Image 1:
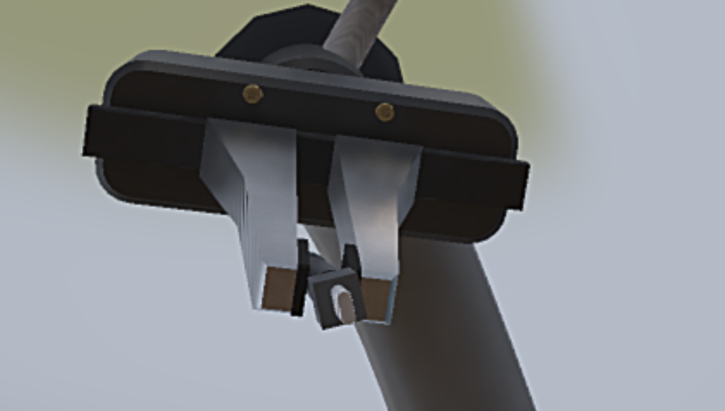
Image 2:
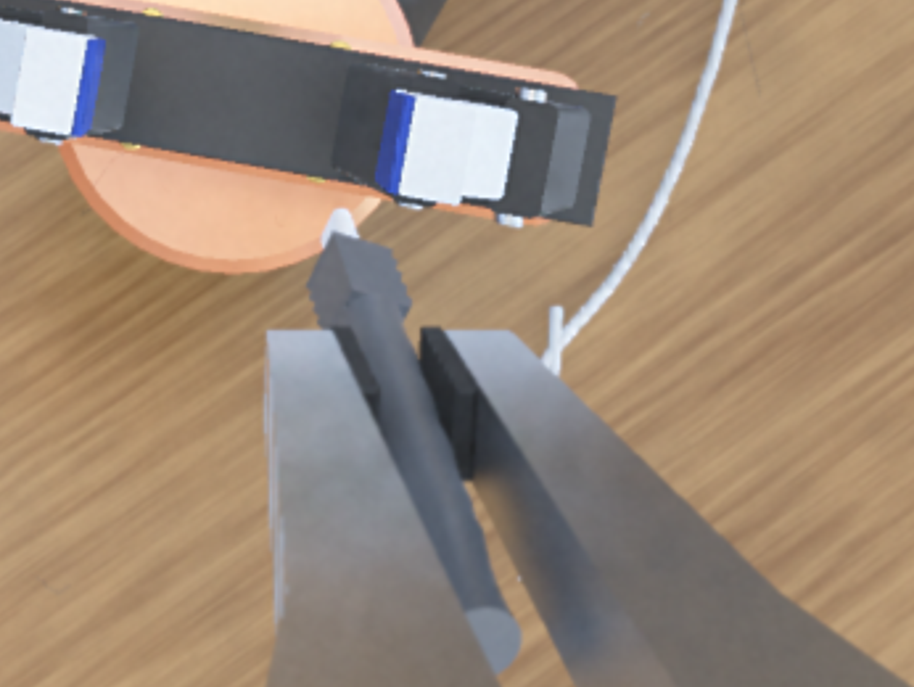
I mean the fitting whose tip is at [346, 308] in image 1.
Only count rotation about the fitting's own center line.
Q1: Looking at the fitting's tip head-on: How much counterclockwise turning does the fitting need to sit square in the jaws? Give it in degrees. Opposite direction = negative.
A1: -20
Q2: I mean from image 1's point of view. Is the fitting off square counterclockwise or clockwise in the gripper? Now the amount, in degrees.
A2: counterclockwise, 20°
